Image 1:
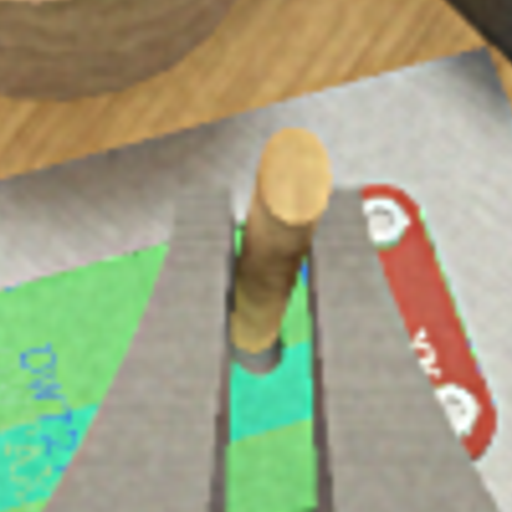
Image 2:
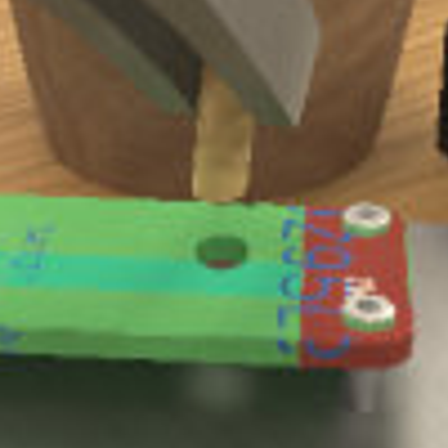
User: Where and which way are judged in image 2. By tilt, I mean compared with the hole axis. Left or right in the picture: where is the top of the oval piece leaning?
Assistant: Right
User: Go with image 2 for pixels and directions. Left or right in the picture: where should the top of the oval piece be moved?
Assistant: Left
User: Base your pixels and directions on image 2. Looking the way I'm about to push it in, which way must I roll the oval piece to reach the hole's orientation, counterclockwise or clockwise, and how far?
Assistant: Counterclockwise, 18°.
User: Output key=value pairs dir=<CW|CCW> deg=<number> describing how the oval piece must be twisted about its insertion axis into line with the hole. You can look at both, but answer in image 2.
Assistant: dir=CCW deg=18
